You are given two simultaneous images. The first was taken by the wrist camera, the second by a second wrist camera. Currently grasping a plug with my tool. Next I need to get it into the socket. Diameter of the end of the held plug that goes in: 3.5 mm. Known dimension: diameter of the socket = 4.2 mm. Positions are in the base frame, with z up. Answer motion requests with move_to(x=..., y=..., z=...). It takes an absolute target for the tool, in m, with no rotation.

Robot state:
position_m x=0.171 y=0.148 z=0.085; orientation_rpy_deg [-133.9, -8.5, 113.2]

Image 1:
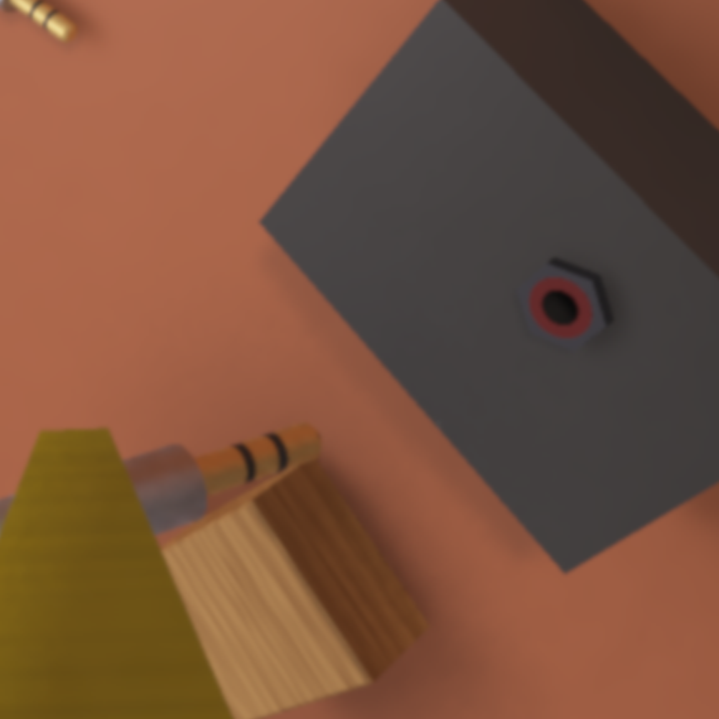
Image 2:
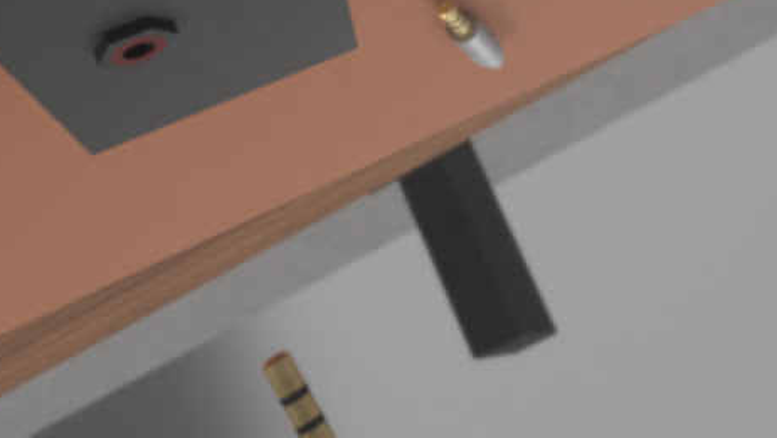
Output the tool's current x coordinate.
0.171
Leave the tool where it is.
move_to(x=0.171, y=0.148, z=0.085)
